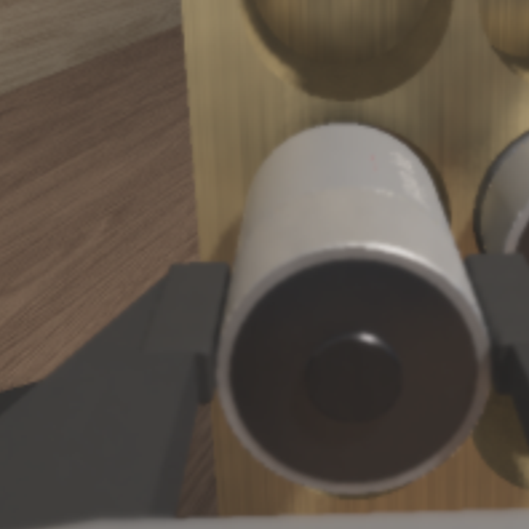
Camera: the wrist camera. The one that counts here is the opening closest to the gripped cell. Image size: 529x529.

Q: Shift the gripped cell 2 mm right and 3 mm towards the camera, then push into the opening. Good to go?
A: Not yet. That move goes the wrong way. Move the gripped cell 2 mm right and 3 mm away from the camera. Then slide it straight in.
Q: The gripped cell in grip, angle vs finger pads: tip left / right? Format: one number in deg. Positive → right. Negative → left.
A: 0
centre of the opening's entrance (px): (351, 221)
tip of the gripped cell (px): (341, 218)
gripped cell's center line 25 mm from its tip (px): (345, 269)
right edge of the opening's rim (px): (451, 213)
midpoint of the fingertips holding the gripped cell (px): (346, 280)
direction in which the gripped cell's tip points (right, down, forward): [-0.01, -0.35, 0.94]
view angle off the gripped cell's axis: 18°
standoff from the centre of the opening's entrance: 6 mm
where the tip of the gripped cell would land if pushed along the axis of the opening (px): (341, 208)
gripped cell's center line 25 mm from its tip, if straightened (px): (345, 269)
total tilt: 0°
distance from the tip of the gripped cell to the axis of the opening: 3 mm
